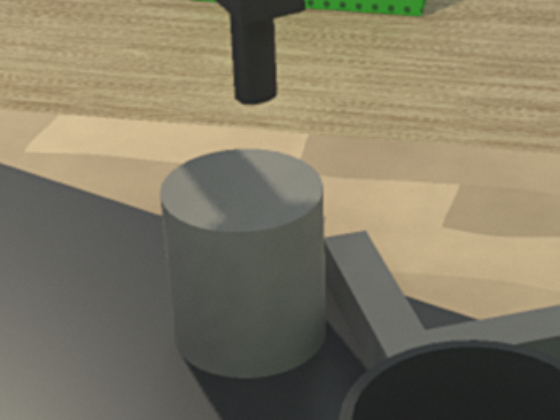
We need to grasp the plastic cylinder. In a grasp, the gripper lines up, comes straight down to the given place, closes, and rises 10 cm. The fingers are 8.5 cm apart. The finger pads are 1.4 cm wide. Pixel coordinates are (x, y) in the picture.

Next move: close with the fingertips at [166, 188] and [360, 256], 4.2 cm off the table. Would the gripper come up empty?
No.
